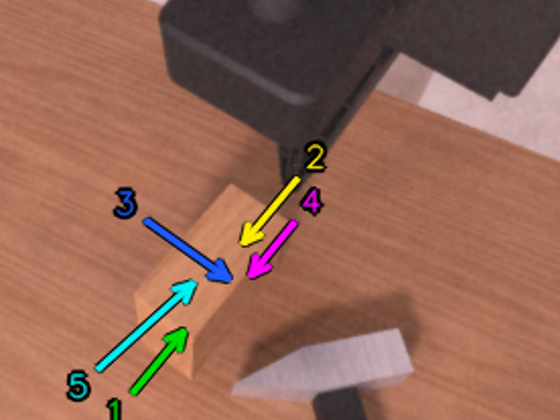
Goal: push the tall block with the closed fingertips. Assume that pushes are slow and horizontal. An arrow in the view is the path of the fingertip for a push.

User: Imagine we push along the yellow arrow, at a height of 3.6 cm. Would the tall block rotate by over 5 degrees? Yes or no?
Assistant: No
